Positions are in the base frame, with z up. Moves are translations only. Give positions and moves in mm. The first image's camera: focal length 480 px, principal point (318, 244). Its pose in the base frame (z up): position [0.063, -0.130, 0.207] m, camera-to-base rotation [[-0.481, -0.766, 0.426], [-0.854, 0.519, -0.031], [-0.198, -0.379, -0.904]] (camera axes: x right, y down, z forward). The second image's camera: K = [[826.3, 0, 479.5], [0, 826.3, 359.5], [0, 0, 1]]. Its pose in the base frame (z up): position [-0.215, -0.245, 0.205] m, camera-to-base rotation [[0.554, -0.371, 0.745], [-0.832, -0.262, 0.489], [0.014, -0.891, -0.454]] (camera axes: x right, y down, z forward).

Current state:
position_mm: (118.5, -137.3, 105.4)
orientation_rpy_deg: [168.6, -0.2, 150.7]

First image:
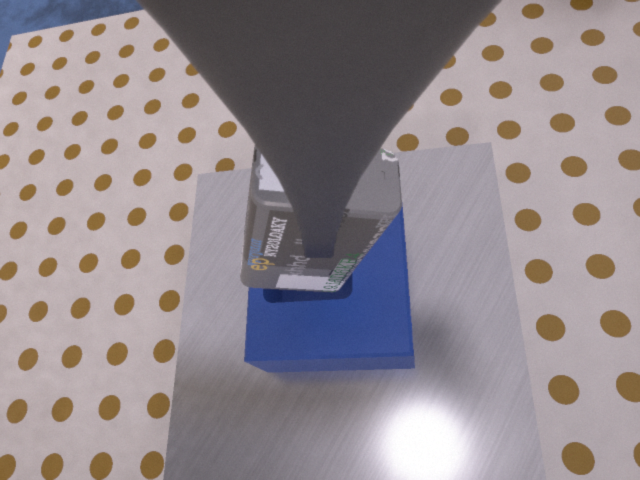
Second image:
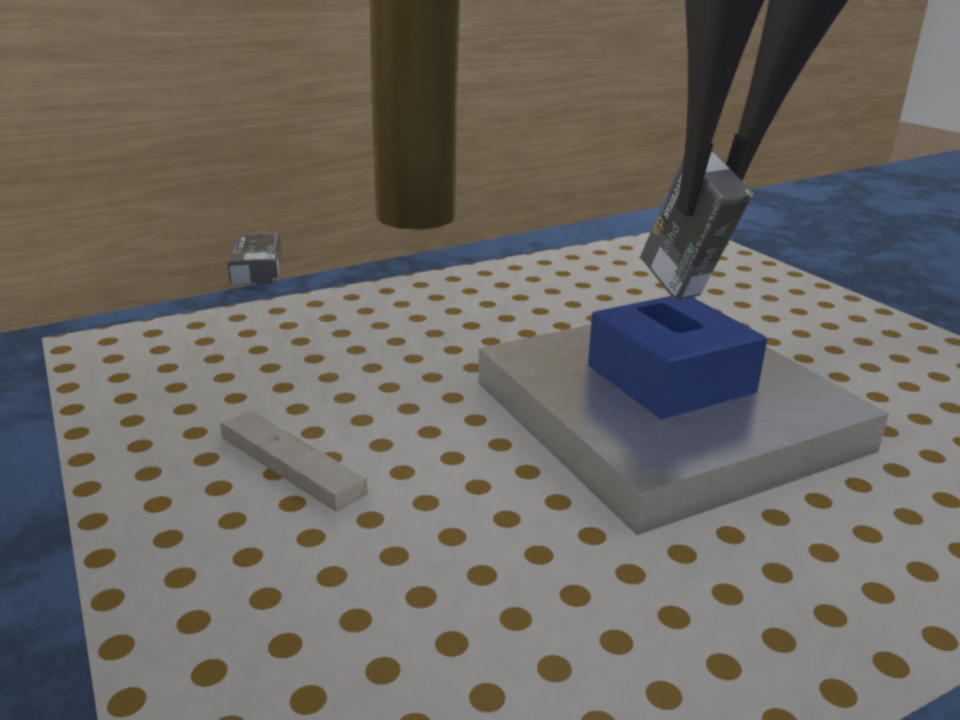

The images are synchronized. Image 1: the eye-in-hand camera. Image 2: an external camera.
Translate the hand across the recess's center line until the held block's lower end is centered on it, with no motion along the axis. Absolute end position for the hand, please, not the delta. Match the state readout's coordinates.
(121.2, -138.8, 105.4)
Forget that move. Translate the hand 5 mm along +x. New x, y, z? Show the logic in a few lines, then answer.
Now at (118.5, -137.3, 105.4)
Move by (5.0, 0.0, 0.0)
x: 118.5 + 5.0 = 123.5
y: -137.3 + 0.0 = -137.3
z: 105.4 + 0.0 = 105.4
So: (123.5, -137.3, 105.4)
